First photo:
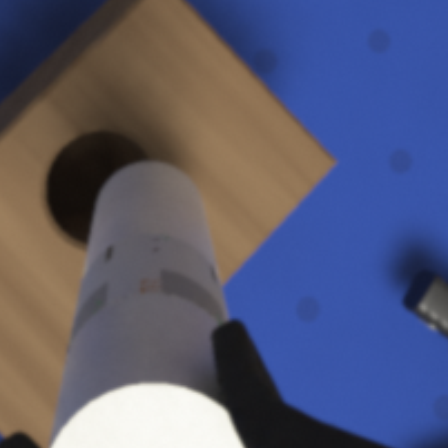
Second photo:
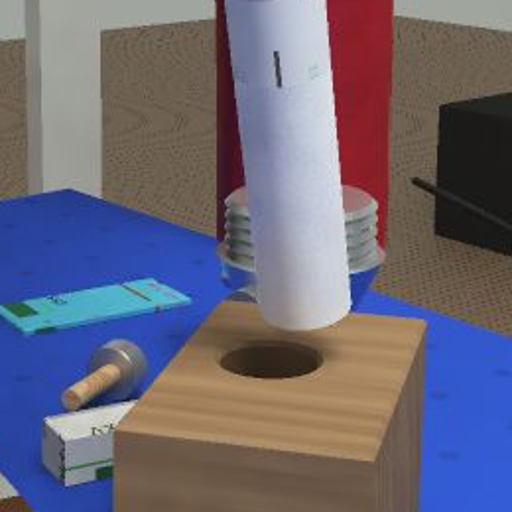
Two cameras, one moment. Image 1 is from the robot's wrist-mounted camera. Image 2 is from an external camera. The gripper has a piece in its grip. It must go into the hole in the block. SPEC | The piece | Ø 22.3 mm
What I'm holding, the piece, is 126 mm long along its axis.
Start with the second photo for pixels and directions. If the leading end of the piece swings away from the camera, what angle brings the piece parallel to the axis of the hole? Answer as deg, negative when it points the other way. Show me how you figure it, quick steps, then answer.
If it were straight, the piece would be seen about 71° from end-on
It's seen about 60° from end-on
Its rear end leans 71 - 60 = 11° toward the camera, so its leading end points away from the camera
So: -11

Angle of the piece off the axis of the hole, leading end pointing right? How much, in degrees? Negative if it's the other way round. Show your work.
Leading end at [305, 309]
50 mm back along its center line: [287, 122]
If it were straight, that would be at [310, 109]
The difference has a component of 23.5 px left
At about 4.28 px/mm, that's 23.5 / 4.28 = 5.5 mm
Its rear end leans asin(5.5 / 50) = 6° that way, so its leading end points right
So: 6
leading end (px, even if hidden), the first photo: [150, 215]
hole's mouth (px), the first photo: [102, 188]
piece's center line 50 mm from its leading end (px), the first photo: [150, 283]
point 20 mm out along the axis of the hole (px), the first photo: [119, 198]
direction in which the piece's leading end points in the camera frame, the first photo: [-0.01, 0.02, 1.00]
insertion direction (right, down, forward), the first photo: [-0.21, 0.11, 0.97]
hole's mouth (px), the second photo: [269, 358]
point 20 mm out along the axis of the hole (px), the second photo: [270, 281]
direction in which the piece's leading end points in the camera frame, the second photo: [0.12, 0.91, 0.40]
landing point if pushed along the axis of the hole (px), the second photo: [304, 358]
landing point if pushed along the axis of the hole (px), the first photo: [138, 208]
